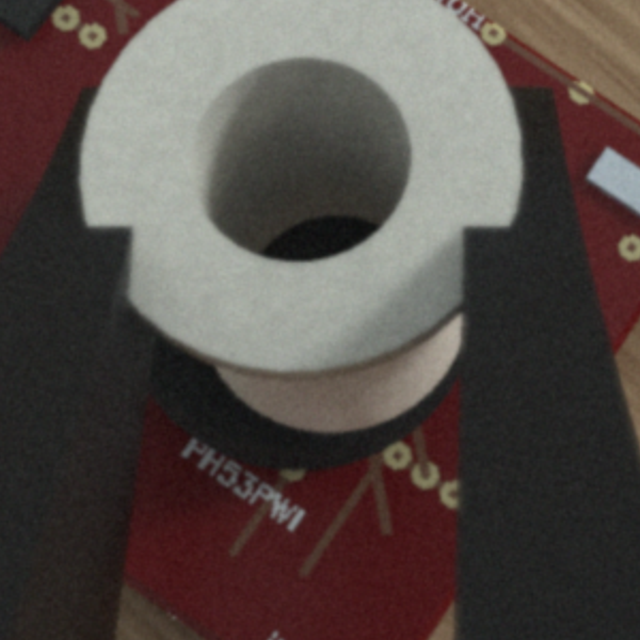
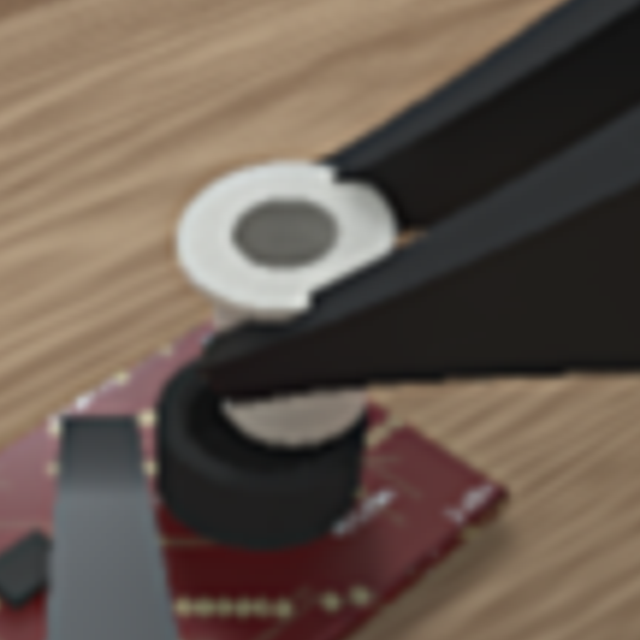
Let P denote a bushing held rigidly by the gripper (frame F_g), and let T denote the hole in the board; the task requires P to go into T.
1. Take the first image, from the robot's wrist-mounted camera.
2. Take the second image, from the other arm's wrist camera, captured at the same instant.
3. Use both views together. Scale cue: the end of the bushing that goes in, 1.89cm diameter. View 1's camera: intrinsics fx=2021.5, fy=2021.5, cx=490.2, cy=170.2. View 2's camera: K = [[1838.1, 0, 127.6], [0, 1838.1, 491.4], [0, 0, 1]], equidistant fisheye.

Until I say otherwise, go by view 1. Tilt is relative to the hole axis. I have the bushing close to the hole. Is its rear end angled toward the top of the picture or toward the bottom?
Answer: Top
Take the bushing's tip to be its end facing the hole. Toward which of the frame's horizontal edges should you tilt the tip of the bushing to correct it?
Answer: Toward the top edge
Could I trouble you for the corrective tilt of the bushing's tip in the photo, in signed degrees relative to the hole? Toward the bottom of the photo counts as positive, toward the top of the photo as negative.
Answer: -6°
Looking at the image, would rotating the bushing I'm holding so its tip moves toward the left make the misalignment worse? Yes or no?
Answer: No
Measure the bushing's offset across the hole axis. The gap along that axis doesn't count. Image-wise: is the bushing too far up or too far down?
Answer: Too far down
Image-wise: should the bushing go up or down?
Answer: Up
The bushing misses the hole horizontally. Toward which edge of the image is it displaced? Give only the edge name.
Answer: right
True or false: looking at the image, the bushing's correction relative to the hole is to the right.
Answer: False
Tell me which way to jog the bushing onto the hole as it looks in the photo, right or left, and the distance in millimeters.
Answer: Left, 2 millimeters
